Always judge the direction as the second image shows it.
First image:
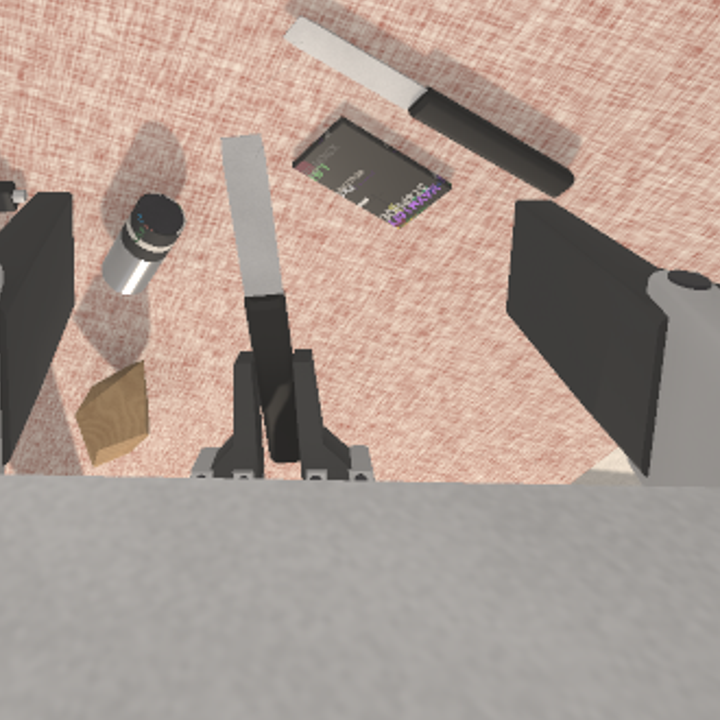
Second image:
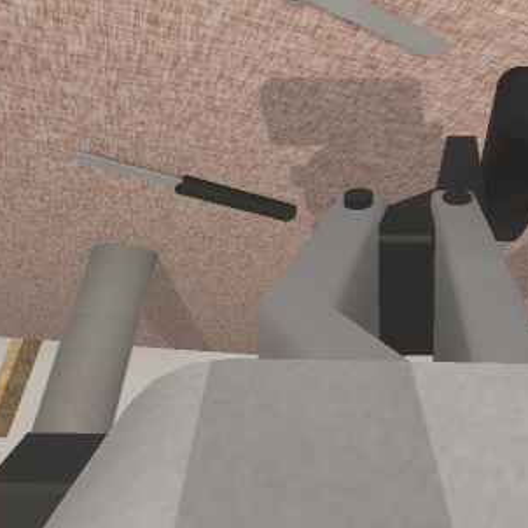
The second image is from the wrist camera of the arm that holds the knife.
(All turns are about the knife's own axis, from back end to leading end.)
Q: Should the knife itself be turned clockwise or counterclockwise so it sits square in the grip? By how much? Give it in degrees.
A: Counterclockwise, 4°

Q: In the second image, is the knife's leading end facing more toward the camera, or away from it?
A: Away
